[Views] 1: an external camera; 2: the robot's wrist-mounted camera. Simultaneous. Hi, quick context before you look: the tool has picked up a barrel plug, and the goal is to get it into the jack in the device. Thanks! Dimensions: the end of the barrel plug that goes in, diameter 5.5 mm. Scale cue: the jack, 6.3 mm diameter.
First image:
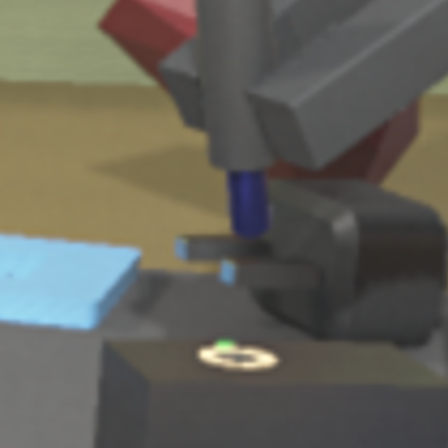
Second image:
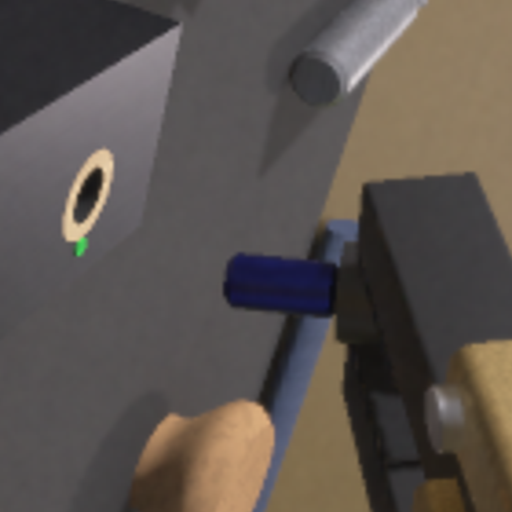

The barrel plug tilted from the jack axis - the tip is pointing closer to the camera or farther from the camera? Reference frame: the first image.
Farther
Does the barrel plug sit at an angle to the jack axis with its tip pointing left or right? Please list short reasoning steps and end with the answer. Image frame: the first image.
Tip at (251, 233)
30 mm back along its center line: (234, 19)
If it were straight, that would be at (272, 7)
The difference has a component of 36.5 px left
At about 7.76 px/mm, that's 36.5 / 7.76 = 4.7 mm
Its rear end leans asin(4.7 / 30) = 9° that way, so its tip points right
Answer: Right
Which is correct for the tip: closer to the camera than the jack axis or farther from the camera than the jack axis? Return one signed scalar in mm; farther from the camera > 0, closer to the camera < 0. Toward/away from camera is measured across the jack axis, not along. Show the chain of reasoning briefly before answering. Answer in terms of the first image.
The first image: tip at (251, 233), jack at (237, 357)
The second image: tip at (227, 279), jack at (88, 195)
Let g be the gap along the axis, d the offset away from the first image's camera, and s the offset to the right in the first image
s ≈ 0.3 mm
In the first image it looks 16.8 mm out along the axis: 0.98 g + 0.22 d = 16.8
In the second image it looks 2.6 mm across the axis (down is positive): 0.98 d + 0.18 s = 2.6
Solving: g = 16.6 mm, d = 2.6 mm
Answer: 2.6
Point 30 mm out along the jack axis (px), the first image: (257, 135)
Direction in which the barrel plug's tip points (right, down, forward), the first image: [0.13, 0.88, 0.45]
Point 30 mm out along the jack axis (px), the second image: (364, 306)
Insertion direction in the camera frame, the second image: [-0.87, -0.35, 0.35]
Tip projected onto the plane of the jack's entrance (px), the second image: (79, 219)
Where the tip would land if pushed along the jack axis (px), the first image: (240, 353)
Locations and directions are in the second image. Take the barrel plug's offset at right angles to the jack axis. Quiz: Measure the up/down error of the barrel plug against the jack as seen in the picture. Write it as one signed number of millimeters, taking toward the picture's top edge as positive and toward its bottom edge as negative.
-2.6 mm
